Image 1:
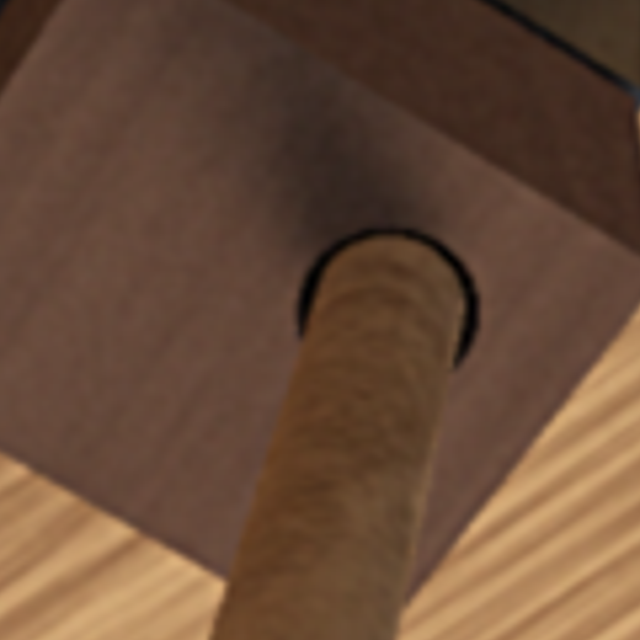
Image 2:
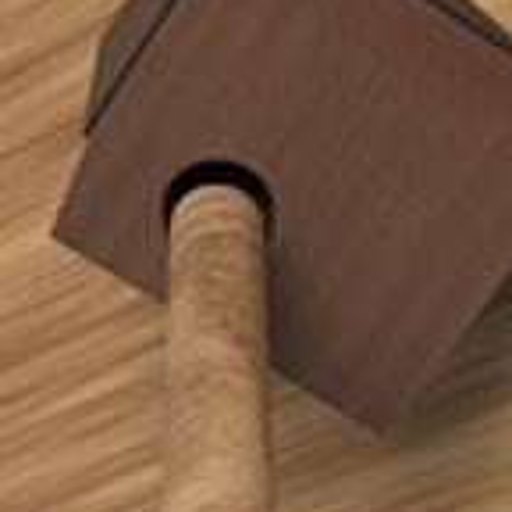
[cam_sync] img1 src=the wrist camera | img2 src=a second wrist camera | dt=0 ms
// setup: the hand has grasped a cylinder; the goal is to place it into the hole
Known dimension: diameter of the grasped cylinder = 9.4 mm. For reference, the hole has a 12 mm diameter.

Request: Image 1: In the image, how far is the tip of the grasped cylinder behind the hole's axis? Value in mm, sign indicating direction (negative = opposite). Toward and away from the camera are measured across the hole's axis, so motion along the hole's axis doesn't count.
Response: -1.1
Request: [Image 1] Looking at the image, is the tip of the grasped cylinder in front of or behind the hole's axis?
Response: in front
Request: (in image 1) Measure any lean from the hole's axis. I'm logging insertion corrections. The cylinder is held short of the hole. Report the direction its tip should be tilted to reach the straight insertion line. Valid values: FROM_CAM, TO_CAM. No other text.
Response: TO_CAM
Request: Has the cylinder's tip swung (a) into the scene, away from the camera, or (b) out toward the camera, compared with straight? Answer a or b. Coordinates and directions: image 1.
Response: a
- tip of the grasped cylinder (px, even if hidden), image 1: [391, 301]
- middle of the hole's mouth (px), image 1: [388, 312]
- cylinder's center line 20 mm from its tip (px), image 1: [358, 429]
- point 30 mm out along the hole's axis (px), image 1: [386, 543]
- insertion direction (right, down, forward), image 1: [0.04, -0.45, 0.89]
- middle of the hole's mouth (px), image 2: [218, 212]
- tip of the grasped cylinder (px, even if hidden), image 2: [216, 224]
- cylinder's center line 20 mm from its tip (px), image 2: [217, 320]
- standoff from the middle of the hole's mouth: 0.6 mm
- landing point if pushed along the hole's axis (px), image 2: [217, 222]
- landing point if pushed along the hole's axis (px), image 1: [391, 297]
